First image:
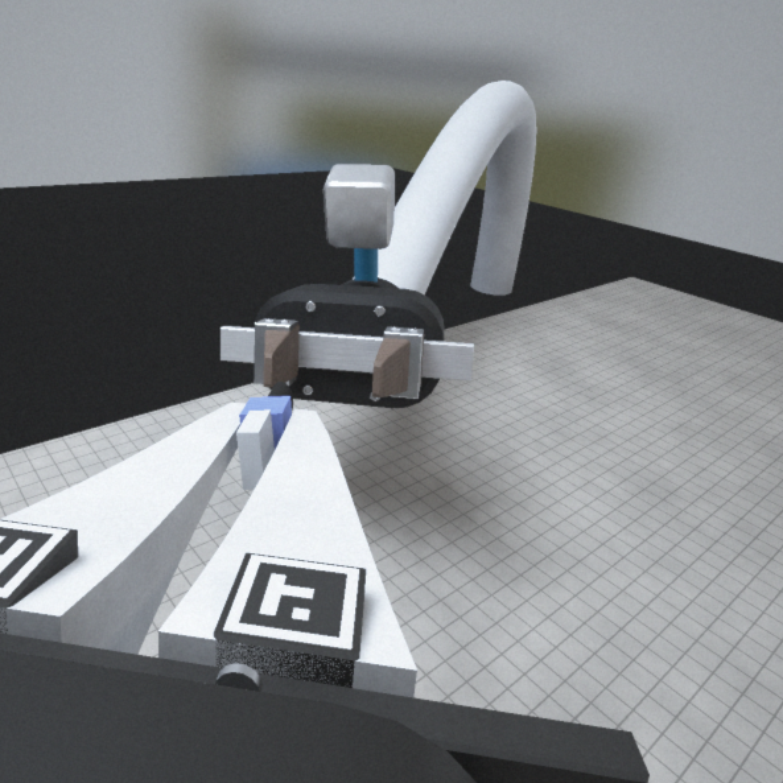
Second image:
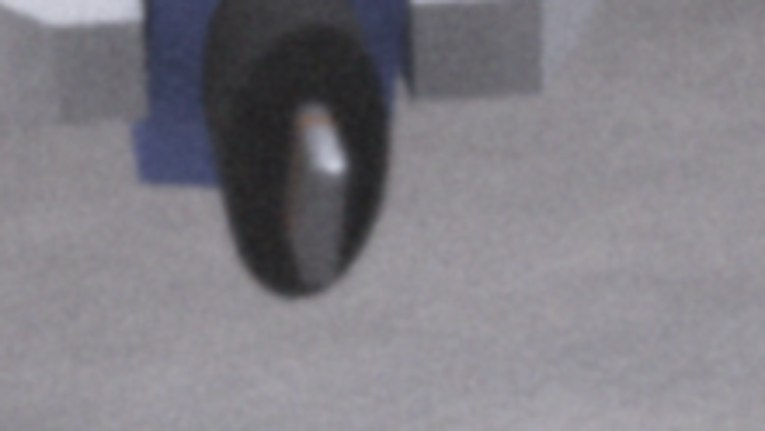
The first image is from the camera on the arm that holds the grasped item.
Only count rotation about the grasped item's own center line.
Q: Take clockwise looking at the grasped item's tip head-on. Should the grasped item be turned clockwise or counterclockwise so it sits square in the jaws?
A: counterclockwise
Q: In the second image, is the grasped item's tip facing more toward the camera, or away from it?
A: toward
